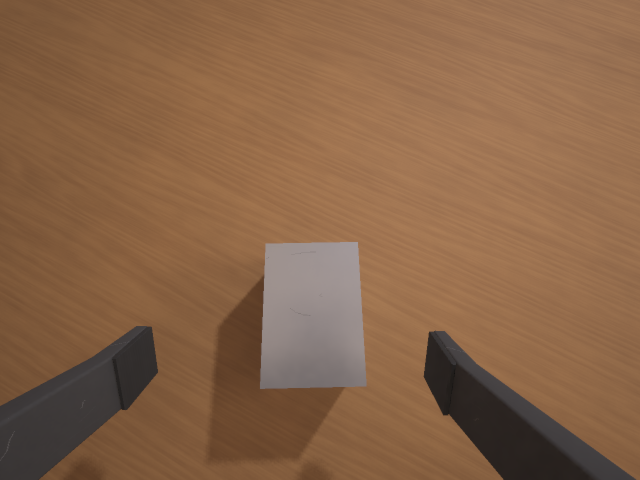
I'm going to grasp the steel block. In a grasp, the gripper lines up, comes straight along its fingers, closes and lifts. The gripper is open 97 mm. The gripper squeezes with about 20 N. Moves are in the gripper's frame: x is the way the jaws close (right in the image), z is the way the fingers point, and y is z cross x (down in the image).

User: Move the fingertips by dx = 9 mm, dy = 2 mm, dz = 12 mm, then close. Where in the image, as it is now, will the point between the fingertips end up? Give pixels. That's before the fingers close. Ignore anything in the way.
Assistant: (317, 338)

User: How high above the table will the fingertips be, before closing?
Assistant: 40 mm

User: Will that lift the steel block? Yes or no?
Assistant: No

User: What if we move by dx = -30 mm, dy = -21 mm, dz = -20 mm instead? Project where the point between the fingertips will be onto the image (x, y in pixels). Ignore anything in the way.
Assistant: (170, 329)

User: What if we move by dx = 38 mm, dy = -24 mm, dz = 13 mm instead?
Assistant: (391, 276)

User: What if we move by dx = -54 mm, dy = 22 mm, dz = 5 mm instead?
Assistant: (155, 392)

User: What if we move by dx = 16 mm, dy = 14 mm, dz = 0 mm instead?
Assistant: (334, 386)

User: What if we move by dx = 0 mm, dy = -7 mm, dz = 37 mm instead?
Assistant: (298, 291)
